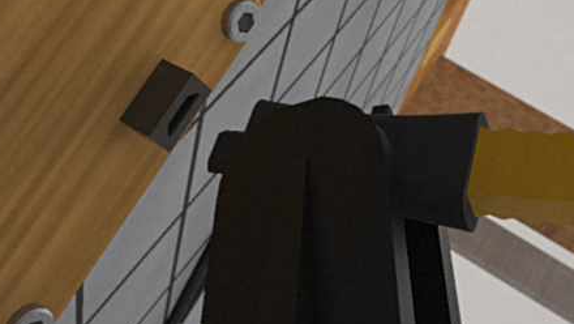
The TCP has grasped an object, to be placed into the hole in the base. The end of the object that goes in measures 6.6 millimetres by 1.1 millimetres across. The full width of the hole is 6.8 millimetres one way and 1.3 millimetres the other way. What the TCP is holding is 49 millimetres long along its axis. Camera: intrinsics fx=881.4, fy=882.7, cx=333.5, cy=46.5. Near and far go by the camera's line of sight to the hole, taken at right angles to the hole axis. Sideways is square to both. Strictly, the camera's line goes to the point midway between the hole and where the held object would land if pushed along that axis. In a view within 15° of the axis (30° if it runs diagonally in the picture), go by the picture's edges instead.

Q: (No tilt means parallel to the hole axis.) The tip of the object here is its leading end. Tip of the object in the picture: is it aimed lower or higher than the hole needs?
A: lower
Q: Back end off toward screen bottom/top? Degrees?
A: Toward screen top, 20°
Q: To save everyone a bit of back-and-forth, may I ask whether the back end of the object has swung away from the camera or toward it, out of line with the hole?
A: Away
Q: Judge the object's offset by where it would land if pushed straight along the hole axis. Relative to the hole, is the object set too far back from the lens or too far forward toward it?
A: Too far forward toward the lens, 1.0 mm.
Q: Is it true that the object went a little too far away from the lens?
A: No
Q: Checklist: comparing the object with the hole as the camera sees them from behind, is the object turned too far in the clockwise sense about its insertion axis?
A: Yes
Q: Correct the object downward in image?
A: No
